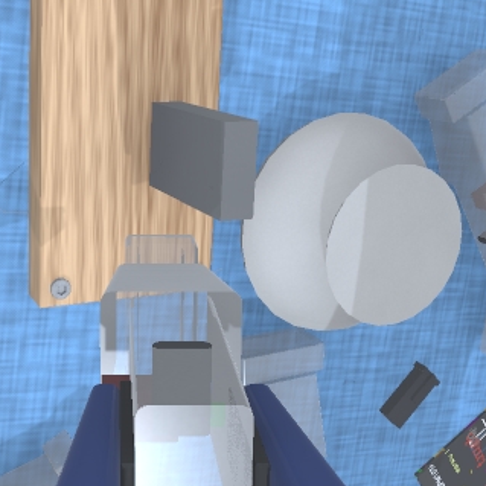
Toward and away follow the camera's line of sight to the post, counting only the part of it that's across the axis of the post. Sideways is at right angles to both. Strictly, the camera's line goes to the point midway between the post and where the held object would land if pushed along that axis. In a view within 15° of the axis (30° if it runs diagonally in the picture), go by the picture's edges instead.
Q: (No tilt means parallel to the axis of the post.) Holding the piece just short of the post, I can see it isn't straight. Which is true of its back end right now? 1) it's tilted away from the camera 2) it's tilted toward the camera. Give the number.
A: 2
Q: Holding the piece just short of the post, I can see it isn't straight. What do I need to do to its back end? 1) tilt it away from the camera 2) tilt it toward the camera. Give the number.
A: 1
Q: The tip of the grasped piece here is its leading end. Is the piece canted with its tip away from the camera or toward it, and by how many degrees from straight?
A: Tip away from the camera, 19°
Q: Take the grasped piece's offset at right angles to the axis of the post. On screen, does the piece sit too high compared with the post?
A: No
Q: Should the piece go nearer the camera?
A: No
